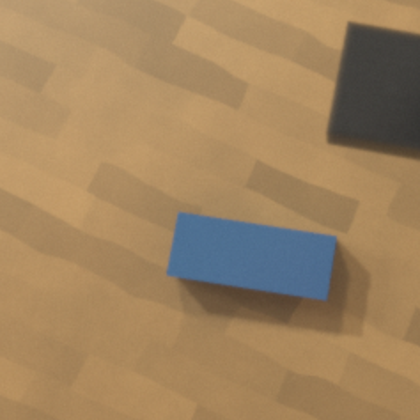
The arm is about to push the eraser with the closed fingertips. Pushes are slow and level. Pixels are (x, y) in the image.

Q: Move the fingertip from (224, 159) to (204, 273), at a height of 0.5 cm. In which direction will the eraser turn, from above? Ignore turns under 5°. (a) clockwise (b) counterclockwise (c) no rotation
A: b

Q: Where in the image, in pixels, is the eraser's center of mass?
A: (254, 256)

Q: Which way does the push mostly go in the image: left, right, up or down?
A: down
